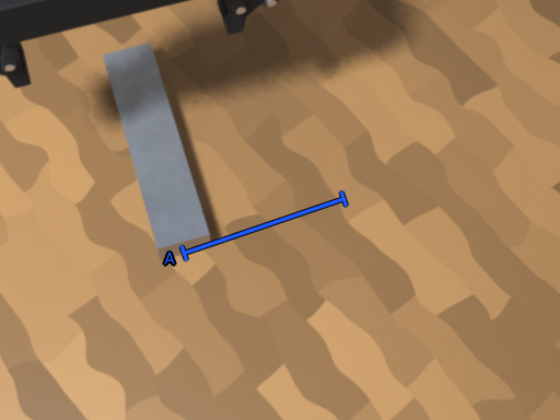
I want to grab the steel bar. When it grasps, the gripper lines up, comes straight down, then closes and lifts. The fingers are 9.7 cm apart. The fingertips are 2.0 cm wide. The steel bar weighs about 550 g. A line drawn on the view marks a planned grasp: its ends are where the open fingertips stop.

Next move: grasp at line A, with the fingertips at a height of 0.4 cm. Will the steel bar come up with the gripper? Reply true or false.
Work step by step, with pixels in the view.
Open fingertips: (184, 253) and (343, 198)
Way in: a finger hits the steel bar at (176, 229).
Answer: false
